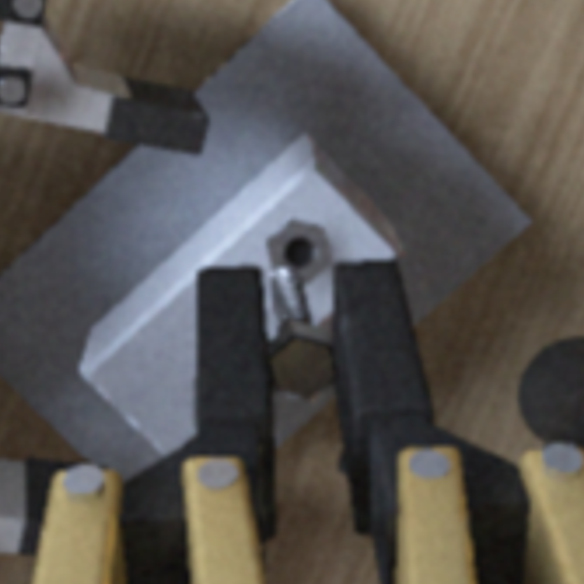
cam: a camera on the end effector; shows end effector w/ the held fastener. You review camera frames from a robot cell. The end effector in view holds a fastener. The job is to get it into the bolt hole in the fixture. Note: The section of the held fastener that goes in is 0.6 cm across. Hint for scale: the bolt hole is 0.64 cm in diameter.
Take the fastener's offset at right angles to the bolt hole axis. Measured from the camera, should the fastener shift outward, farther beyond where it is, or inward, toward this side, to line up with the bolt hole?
Outward

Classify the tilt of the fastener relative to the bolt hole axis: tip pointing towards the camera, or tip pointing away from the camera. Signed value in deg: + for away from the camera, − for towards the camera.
0.0

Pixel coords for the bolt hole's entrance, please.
(299, 252)

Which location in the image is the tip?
(286, 281)

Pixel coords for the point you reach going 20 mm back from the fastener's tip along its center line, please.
(293, 321)

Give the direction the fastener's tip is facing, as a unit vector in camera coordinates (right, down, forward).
[-0.02, -0.19, 0.98]

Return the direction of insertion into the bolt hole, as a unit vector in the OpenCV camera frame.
[-0.02, -0.19, 0.98]

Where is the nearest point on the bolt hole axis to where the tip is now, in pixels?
(307, 291)

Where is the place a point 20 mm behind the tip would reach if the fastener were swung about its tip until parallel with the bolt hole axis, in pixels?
(292, 321)

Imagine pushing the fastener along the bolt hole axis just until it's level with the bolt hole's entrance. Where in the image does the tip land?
(280, 243)
